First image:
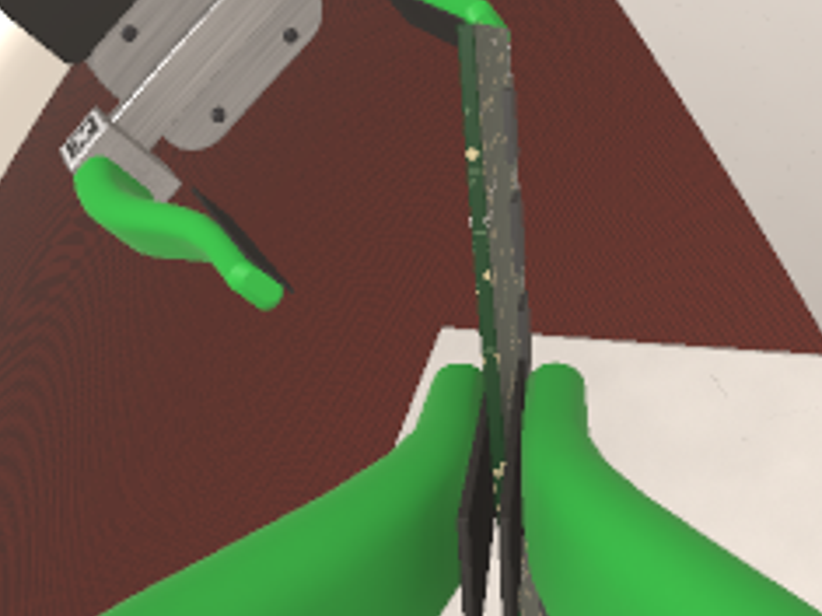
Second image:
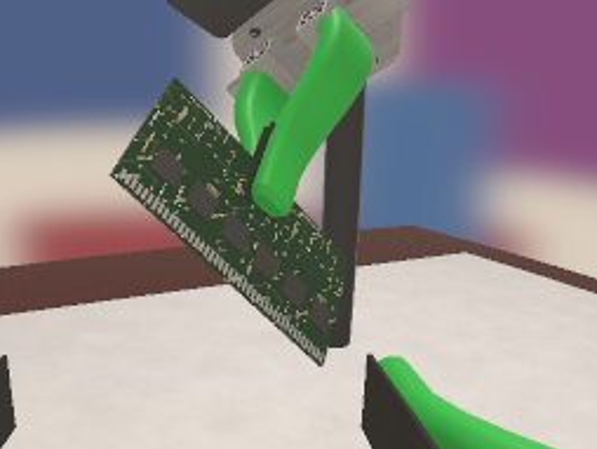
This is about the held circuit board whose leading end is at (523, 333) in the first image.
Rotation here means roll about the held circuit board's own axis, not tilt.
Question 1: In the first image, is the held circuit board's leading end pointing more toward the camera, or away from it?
away

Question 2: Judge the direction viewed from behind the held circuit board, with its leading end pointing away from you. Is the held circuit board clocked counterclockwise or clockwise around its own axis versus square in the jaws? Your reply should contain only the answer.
counterclockwise

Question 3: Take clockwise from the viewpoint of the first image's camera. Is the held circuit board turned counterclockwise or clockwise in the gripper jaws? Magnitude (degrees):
3° counterclockwise

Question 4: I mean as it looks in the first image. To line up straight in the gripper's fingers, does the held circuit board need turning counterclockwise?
no
